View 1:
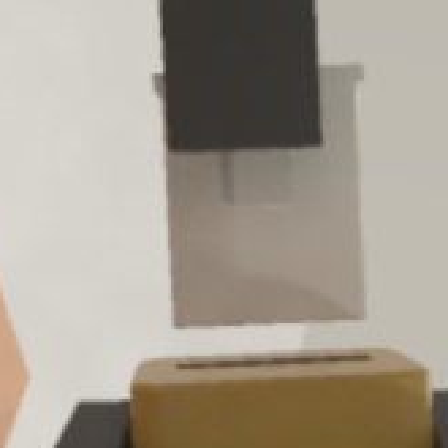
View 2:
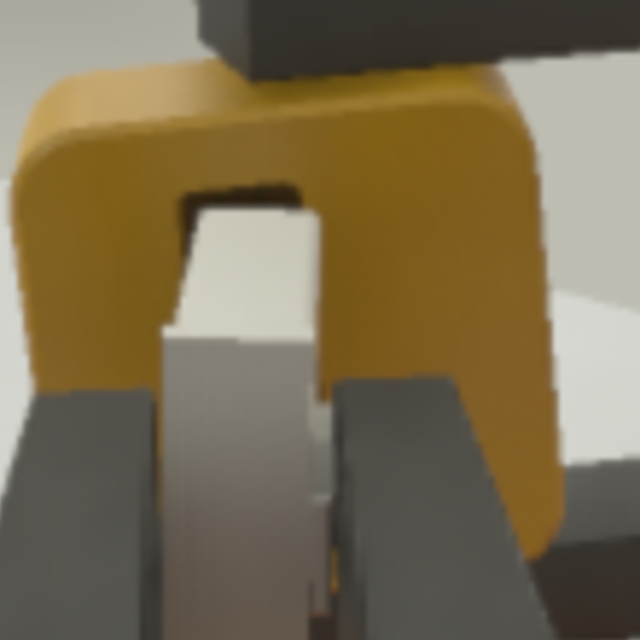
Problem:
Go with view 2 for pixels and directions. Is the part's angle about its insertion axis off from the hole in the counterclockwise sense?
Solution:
No.
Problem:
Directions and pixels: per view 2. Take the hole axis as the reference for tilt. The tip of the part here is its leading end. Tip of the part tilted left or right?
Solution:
Right
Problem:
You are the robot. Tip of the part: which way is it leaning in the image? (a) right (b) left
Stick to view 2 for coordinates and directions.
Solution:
a
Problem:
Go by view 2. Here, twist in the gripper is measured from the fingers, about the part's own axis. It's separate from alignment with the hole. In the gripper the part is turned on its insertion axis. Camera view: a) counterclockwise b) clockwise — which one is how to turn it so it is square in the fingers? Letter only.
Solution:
a
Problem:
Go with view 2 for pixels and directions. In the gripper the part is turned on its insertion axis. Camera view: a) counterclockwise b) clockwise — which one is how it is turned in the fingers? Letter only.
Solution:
b
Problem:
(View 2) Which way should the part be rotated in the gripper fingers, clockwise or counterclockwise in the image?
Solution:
Counterclockwise
